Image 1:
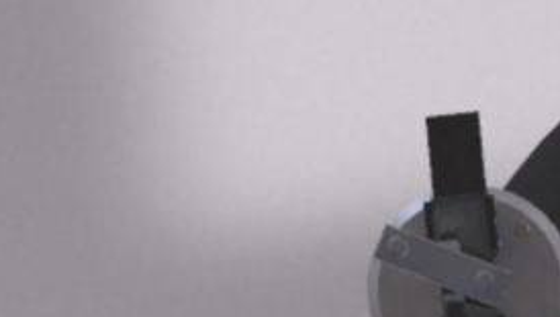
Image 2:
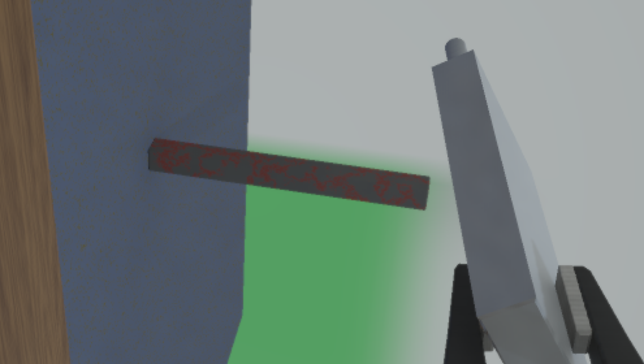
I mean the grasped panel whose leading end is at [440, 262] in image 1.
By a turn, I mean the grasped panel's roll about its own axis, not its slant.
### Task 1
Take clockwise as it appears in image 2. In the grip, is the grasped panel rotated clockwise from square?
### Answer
No
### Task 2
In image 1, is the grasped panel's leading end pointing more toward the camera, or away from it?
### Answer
Toward
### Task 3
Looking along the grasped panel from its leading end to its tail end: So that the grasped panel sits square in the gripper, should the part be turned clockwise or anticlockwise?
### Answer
Anticlockwise
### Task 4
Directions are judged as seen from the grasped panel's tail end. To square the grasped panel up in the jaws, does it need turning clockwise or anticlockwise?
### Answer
Clockwise
